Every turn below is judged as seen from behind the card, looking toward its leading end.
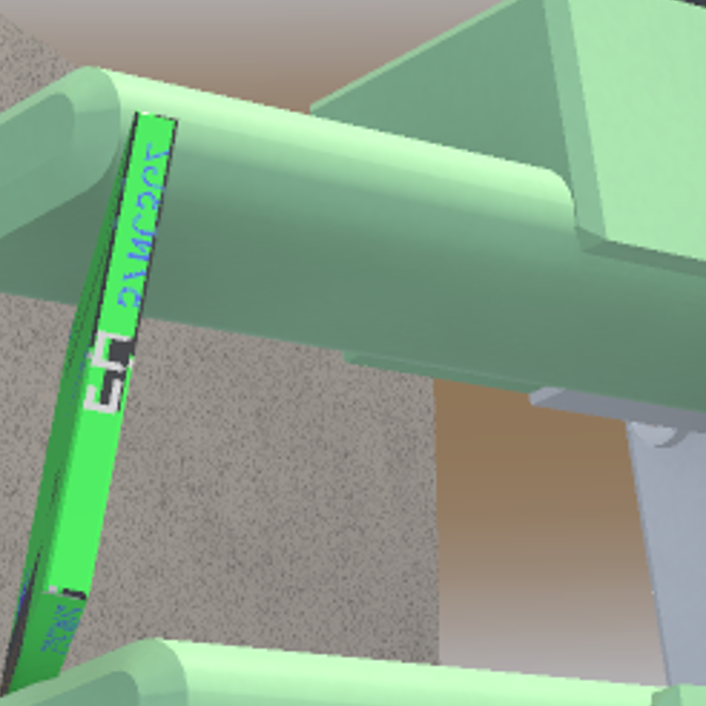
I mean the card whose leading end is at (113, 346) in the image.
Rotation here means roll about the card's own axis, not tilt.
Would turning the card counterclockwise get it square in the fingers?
No
